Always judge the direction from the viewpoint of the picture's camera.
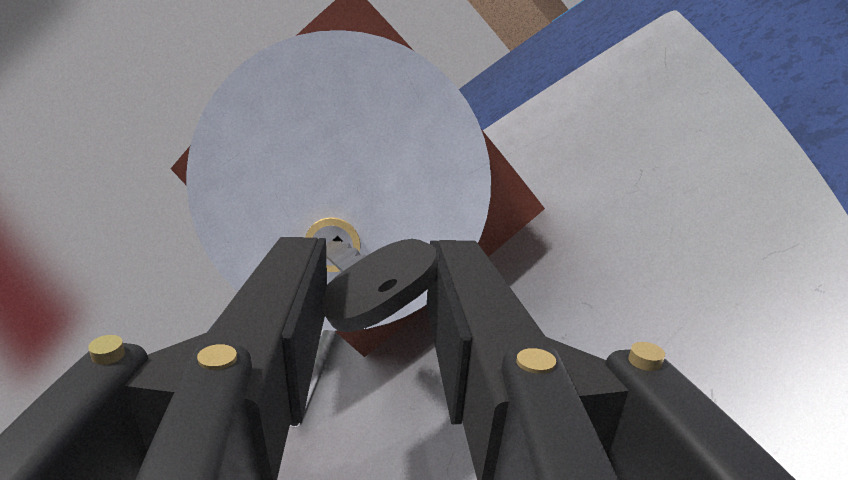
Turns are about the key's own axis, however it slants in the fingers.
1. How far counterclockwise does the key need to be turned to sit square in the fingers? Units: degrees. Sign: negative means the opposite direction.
-30
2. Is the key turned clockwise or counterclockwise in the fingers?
counterclockwise
